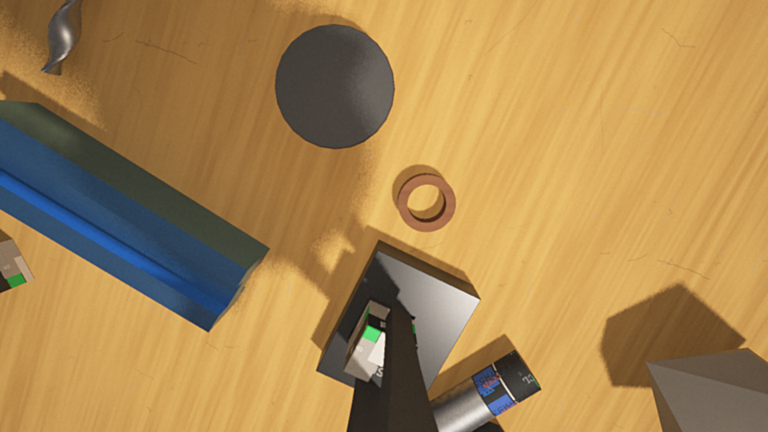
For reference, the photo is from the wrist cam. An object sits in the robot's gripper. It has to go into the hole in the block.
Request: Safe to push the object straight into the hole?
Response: Yes. It's lined up and straight, so push it straight in.
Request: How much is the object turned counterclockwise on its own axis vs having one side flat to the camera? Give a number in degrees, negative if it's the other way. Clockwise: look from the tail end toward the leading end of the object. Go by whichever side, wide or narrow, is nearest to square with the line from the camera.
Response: -24.8
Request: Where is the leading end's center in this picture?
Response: (381, 330)
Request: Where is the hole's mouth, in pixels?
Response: (381, 327)
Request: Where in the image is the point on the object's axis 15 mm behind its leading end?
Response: (380, 349)
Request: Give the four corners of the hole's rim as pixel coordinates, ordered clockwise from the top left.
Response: (369, 295), (416, 317), (392, 359), (347, 338)
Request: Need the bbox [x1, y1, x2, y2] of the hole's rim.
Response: [347, 295, 416, 359]
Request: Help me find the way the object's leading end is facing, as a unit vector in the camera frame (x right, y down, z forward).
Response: [0.01, -0.20, 0.98]
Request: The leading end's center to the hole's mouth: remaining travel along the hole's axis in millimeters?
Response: 2 mm
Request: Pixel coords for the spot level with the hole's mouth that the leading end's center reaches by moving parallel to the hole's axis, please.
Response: (381, 327)
